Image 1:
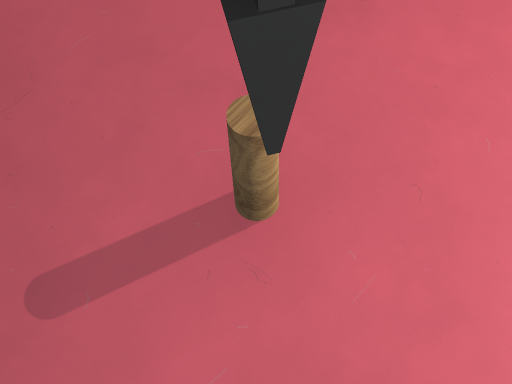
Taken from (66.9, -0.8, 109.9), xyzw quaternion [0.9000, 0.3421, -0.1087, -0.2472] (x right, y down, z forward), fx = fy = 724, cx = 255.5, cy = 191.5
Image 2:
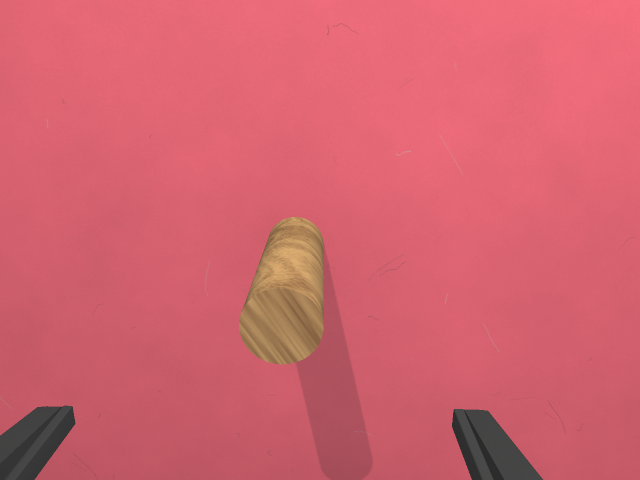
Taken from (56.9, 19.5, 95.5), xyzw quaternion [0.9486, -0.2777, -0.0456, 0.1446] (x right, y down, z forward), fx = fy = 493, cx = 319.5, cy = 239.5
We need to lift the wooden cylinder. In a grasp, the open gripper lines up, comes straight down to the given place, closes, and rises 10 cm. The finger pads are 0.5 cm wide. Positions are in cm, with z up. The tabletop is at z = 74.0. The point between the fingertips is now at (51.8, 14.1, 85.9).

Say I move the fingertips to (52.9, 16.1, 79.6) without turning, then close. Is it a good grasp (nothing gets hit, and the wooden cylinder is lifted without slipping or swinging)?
No
